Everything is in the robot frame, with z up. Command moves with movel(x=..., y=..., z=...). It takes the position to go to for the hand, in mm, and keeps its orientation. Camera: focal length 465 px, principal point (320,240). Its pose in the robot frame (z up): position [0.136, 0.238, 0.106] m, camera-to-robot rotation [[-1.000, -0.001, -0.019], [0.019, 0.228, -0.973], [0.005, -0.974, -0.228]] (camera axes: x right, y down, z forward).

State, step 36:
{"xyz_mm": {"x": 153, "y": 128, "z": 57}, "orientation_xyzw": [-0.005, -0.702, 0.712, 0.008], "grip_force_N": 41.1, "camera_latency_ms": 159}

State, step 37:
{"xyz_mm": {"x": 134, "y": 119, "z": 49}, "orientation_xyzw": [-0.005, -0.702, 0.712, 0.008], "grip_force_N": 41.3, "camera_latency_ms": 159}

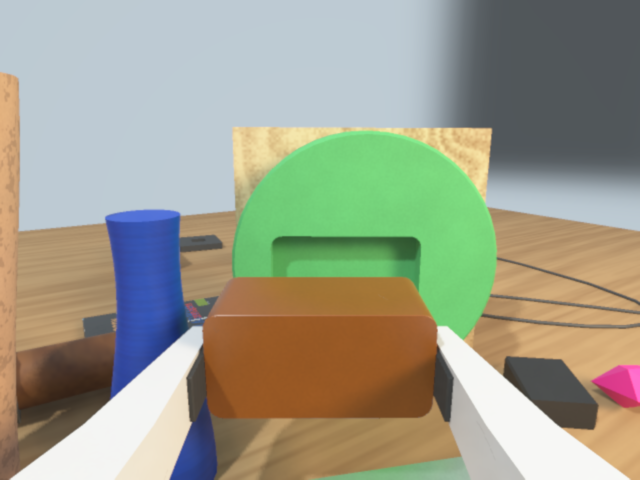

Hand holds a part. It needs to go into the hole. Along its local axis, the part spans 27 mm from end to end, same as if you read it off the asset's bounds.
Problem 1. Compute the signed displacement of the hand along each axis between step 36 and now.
{"x": -19, "y": -9, "z": -8}
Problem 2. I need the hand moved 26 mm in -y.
movel(x=134, y=93, z=49)
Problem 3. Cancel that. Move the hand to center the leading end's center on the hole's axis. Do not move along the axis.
movel(x=123, y=119, z=52)
